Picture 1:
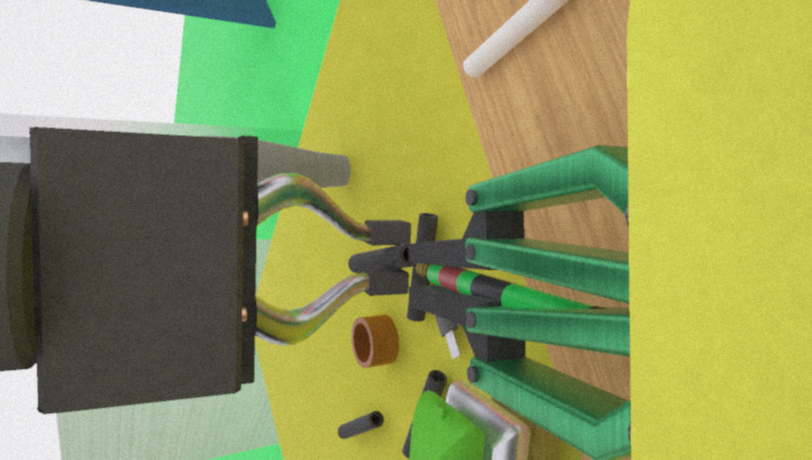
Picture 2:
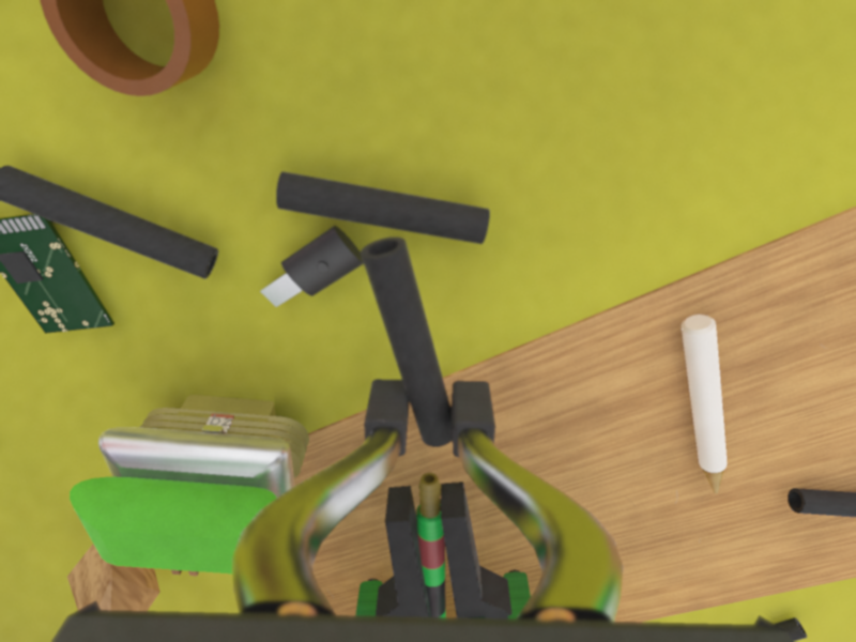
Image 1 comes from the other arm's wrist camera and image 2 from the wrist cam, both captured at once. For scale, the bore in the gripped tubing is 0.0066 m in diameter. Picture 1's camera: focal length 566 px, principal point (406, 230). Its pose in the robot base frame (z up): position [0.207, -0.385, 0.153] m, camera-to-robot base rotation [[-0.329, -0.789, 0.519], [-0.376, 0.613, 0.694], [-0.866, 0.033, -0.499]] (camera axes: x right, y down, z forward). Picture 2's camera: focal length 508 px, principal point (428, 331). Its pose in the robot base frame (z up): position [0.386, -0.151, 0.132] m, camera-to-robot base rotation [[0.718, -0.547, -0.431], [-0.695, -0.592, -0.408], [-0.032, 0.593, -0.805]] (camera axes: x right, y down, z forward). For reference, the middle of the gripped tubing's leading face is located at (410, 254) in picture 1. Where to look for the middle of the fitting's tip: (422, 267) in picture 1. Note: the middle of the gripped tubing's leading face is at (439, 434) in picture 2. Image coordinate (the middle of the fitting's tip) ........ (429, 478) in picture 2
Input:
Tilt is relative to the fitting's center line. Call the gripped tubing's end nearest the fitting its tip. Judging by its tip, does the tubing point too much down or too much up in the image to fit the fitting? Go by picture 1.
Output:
up
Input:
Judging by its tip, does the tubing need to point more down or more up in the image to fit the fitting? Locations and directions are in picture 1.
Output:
down
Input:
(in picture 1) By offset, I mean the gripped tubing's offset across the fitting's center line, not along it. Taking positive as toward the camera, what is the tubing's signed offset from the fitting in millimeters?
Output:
-1 mm
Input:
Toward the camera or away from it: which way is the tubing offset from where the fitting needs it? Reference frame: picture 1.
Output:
Away
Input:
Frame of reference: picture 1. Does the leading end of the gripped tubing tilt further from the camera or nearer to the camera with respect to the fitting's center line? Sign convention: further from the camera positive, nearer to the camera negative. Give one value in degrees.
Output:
0
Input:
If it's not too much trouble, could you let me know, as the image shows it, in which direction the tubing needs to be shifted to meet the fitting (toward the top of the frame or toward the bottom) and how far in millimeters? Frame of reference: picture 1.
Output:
Toward the bottom of the frame, 3 mm
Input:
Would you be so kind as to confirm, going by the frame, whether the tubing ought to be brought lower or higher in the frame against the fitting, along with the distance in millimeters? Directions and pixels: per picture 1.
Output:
Lower, 3 mm
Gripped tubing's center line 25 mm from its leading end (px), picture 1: (383, 259)
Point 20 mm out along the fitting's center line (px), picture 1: (400, 260)
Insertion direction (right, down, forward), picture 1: [0.40, 0.08, -0.91]
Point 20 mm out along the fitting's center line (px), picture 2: (427, 422)
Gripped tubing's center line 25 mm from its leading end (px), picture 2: (417, 360)
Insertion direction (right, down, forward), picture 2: [0.03, 0.86, 0.50]
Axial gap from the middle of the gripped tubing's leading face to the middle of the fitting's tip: 15 mm
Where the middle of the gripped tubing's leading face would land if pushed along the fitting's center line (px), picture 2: (440, 474)
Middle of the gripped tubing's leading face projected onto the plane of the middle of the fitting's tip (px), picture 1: (426, 259)
